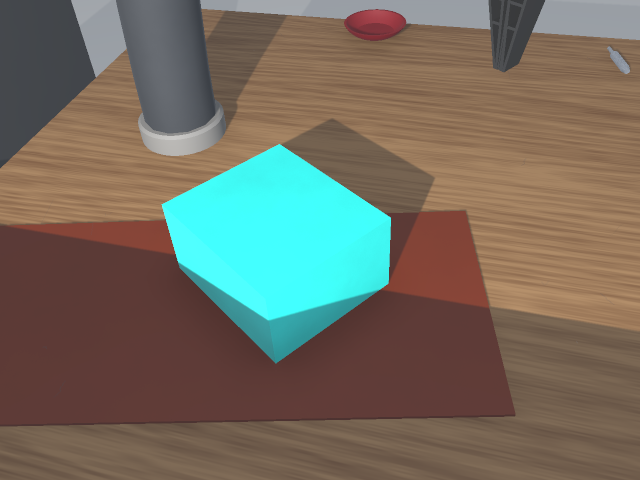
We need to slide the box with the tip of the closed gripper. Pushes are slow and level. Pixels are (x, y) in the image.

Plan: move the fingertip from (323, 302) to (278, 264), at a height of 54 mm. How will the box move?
It slides, and turns clockwise by about 5° (seen from above).
